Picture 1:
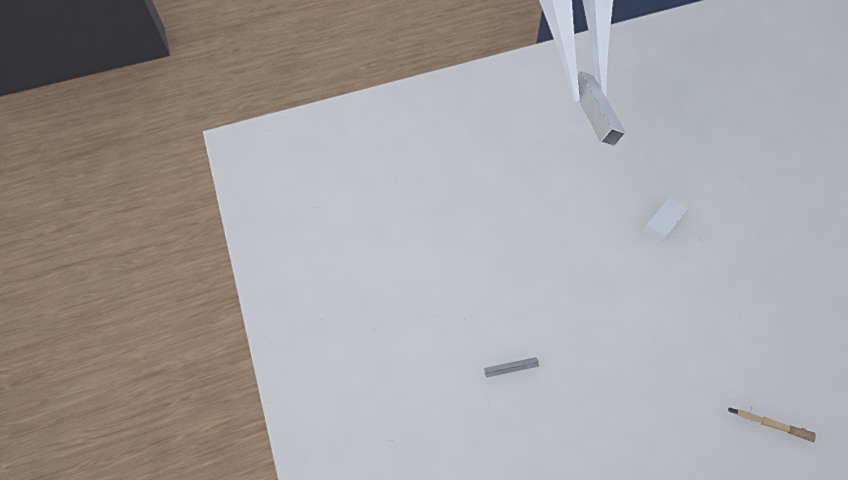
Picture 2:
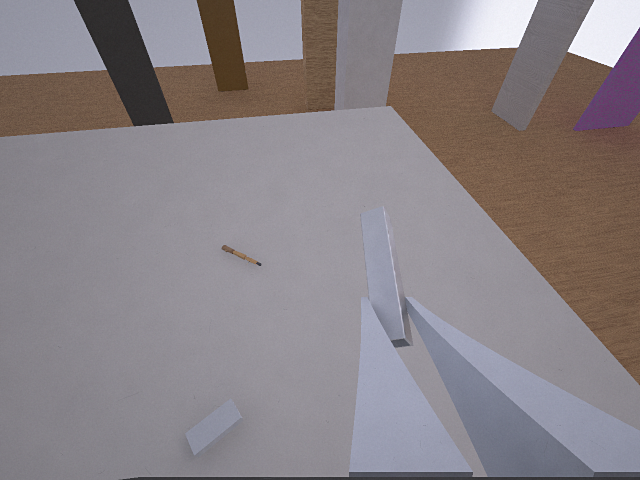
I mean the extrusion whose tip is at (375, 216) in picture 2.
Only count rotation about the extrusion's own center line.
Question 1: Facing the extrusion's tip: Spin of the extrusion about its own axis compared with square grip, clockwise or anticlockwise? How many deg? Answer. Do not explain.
clockwise, 28 degrees
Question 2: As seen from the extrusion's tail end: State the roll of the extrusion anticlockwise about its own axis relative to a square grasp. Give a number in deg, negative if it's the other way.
+28
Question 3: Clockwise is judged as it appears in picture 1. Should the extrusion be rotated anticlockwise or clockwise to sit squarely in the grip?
anticlockwise
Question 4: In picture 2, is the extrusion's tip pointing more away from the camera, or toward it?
away
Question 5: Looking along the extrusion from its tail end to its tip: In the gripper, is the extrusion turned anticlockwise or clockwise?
anticlockwise
